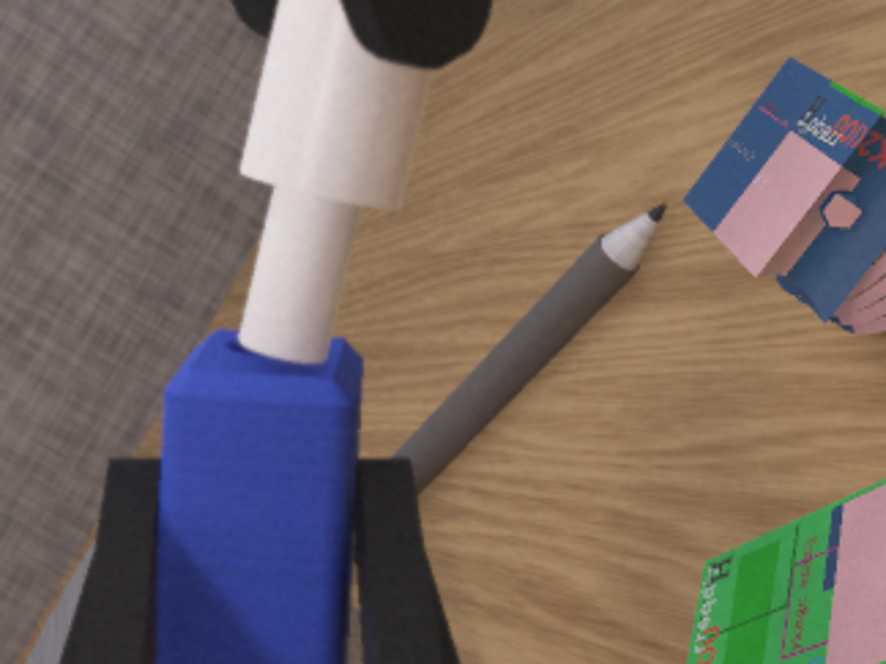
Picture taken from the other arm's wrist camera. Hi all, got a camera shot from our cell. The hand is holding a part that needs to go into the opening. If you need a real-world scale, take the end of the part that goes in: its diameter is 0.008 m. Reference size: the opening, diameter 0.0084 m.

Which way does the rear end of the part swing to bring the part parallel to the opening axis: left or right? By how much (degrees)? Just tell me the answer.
10 degrees left

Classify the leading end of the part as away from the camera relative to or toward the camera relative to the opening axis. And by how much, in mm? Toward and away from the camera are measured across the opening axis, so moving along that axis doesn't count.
8 mm toward

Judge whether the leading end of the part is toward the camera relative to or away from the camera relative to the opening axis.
toward

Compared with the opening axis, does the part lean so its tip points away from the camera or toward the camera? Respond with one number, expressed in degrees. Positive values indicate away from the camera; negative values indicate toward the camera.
-2
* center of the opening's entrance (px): [274, 346]
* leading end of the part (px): [281, 351]
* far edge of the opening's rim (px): [275, 338]
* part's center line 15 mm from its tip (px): [320, 188]
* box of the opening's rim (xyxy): [230, 338, 318, 356]
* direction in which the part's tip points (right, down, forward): [-0.23, 0.97, 0.05]
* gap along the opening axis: 1 mm
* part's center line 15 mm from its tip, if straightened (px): [289, 184]
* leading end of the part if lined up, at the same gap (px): [275, 334]
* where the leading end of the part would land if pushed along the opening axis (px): [281, 364]
